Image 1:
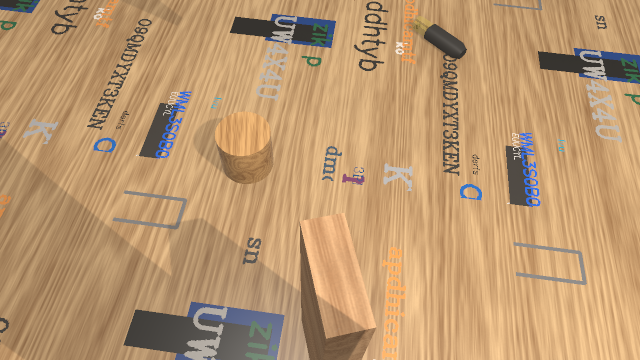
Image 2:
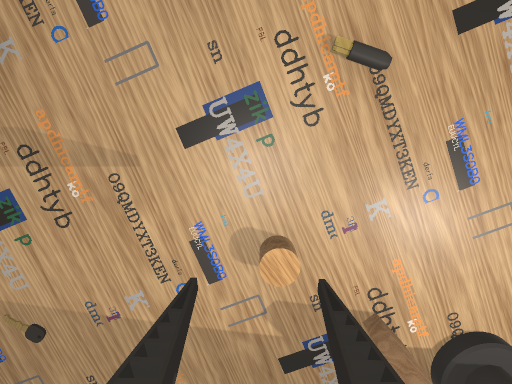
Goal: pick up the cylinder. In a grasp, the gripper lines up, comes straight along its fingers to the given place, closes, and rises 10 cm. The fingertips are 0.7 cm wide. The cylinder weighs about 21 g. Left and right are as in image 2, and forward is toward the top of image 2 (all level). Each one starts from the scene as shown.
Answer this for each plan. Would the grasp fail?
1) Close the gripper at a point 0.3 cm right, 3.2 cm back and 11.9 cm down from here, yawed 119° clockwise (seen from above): Yes
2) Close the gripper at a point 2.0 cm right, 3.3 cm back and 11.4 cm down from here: No
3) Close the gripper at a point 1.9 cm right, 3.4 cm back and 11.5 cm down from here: No
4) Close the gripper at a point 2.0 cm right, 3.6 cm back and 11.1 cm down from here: No
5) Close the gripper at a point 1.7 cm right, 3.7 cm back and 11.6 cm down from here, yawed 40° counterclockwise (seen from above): No
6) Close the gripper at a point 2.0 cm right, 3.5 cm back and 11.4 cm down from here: No
